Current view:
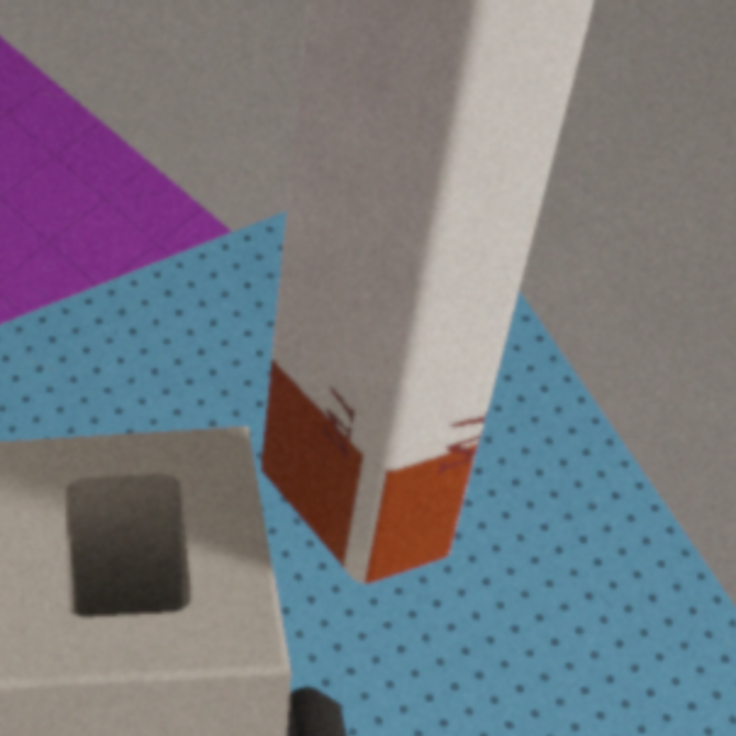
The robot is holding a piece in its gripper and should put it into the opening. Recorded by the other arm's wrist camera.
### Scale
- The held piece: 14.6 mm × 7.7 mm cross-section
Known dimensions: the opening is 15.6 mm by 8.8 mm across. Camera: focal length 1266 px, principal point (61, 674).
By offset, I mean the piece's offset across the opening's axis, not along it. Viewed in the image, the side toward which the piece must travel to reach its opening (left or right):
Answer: Left

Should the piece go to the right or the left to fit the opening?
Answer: It should go to the left.

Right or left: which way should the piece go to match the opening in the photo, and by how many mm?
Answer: Left, 16.1 mm

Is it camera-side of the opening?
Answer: No.

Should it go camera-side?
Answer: Yes.

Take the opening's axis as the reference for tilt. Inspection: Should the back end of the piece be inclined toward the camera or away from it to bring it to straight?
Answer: The back end should be inclined 1.5° away from the camera.

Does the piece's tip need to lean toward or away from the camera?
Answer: It needs to lean toward the camera.

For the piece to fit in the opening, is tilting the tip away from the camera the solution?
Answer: No

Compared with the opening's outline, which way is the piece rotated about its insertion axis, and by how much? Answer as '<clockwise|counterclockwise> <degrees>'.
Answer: counterclockwise 22.9

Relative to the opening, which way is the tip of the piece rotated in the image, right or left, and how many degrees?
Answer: Left, 2.6 degrees

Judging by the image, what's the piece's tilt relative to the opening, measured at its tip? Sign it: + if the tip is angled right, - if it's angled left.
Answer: -2.6°
